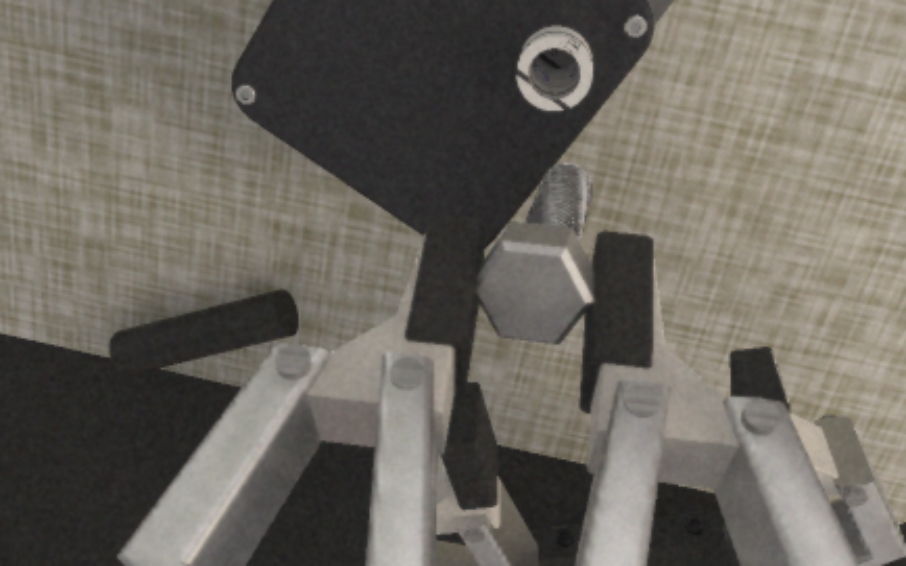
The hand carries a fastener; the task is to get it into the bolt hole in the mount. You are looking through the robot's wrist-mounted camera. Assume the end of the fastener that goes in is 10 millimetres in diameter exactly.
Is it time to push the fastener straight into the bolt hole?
No. Tilt the fastener's rear end 6 degrees right, pivoting on its tip. Move the fastener 0.43 cm left and 1.53 cm towards the camera. Then slide it straight in.
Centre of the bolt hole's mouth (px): (554, 74)
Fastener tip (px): (567, 186)
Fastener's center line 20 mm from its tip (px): (553, 227)
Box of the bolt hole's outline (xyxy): [528, 48, 580, 99]
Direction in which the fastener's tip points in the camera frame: [0.20, -0.41, 0.89]
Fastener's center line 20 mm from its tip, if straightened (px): (565, 230)
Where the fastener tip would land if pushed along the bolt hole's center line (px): (569, 147)
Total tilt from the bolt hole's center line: 6 degrees
